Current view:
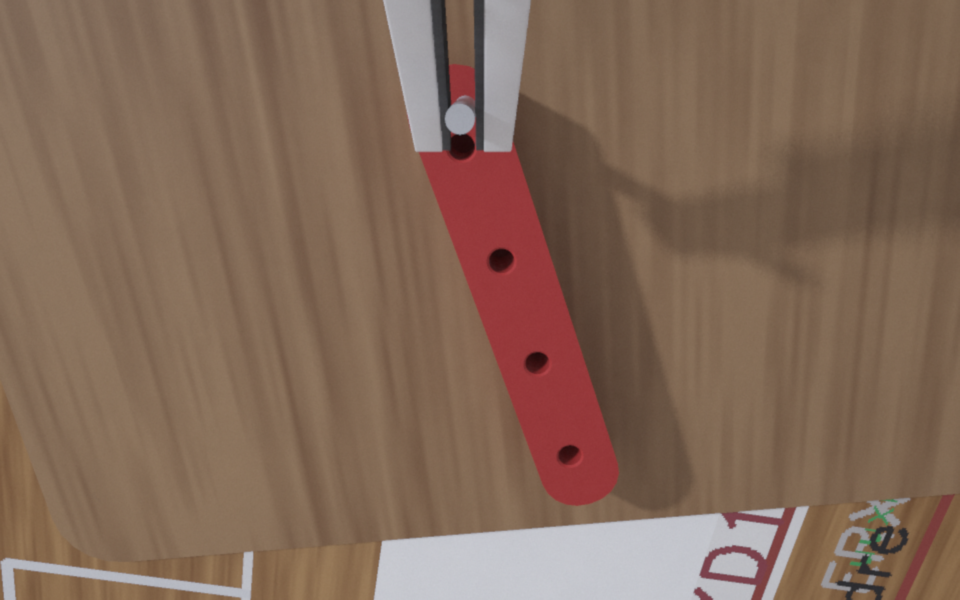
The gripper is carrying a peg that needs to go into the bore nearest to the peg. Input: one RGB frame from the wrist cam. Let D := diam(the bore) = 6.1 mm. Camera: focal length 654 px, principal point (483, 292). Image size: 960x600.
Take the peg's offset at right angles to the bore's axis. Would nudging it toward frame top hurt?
Yes
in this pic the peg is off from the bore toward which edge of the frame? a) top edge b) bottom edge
a
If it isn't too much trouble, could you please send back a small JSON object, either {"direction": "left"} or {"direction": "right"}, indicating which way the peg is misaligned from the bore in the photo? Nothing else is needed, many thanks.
{"direction": "right"}
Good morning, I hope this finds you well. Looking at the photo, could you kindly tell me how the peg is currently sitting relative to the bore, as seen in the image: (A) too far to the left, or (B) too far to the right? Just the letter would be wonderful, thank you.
B
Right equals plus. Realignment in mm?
-1 mm
